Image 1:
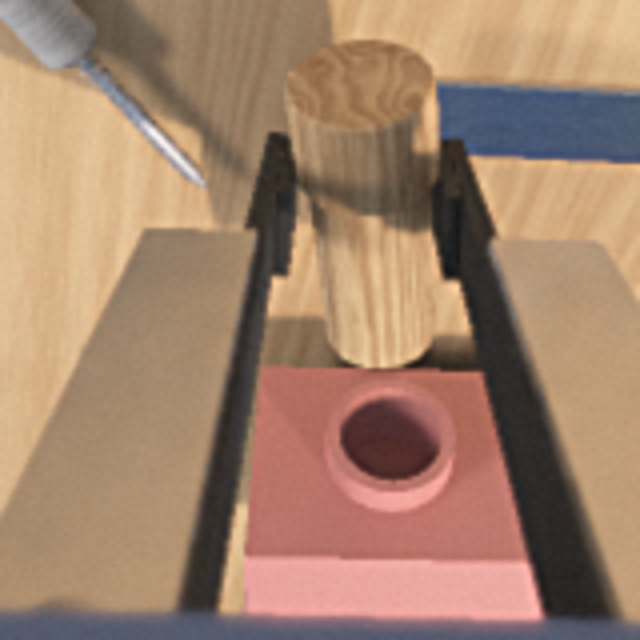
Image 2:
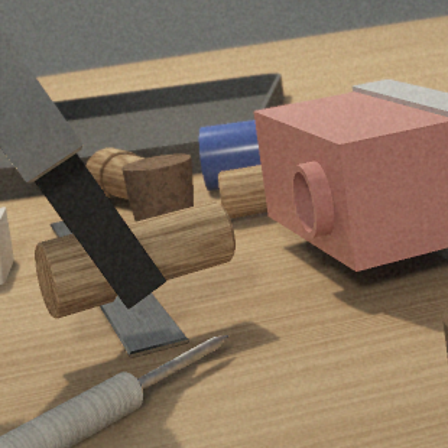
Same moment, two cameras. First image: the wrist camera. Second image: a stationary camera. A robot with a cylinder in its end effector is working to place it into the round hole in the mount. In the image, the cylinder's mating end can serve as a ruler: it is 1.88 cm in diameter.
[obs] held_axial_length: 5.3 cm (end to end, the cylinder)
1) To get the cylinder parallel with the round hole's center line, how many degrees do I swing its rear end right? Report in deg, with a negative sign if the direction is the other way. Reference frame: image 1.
6
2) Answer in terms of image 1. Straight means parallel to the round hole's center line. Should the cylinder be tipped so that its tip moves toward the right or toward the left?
Its tip should move toward the left.
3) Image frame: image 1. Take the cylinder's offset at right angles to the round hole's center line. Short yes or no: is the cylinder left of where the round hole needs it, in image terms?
Yes
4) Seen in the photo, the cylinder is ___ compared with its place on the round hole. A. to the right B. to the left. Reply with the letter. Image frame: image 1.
B
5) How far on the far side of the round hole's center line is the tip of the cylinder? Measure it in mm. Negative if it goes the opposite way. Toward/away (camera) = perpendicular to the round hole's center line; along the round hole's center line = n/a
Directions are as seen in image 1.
2.1
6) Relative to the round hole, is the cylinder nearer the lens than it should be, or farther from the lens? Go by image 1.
Farther
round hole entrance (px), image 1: (391, 433)
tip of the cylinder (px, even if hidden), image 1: (381, 327)
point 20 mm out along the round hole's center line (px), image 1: (397, 363)
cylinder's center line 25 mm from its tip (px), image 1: (372, 221)
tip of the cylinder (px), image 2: (224, 230)
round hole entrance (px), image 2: (303, 202)
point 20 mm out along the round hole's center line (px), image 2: (240, 216)
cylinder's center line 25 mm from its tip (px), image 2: (143, 253)
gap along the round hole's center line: 26.3 mm
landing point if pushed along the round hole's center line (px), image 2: (307, 211)
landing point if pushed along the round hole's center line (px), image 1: (374, 421)
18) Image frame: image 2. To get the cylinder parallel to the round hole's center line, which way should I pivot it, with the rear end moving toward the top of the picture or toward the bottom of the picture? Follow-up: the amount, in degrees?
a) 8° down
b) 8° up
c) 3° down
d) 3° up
d
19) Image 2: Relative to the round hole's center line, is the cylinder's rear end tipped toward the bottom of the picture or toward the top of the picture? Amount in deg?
down, 3°
